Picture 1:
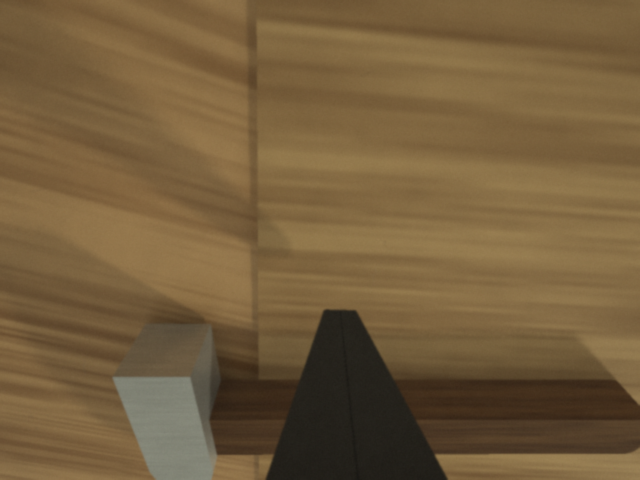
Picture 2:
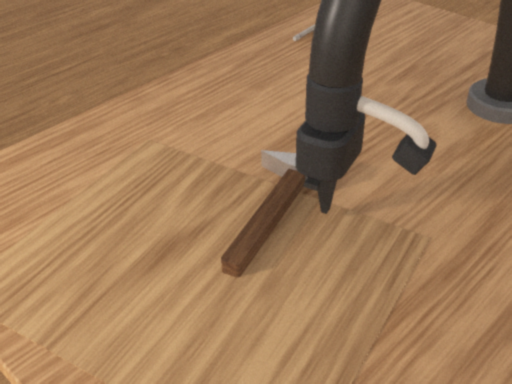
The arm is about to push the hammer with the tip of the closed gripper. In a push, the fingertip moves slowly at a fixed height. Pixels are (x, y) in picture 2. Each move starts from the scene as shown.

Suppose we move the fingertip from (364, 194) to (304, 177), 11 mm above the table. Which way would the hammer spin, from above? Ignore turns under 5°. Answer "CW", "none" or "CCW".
none

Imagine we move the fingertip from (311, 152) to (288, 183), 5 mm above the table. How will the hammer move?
It slides, and turns counterclockwise by about 25° (seen from above).

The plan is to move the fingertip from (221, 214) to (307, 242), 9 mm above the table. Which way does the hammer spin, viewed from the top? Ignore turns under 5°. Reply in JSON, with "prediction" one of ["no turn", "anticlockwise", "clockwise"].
{"prediction": "anticlockwise"}

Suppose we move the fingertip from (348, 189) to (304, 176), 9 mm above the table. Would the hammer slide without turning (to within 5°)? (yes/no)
yes

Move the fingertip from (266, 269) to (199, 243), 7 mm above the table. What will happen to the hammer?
It slides, and turns clockwise by about 25° (seen from above).

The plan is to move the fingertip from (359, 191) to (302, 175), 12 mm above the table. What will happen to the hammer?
It slides along with almost no turn.
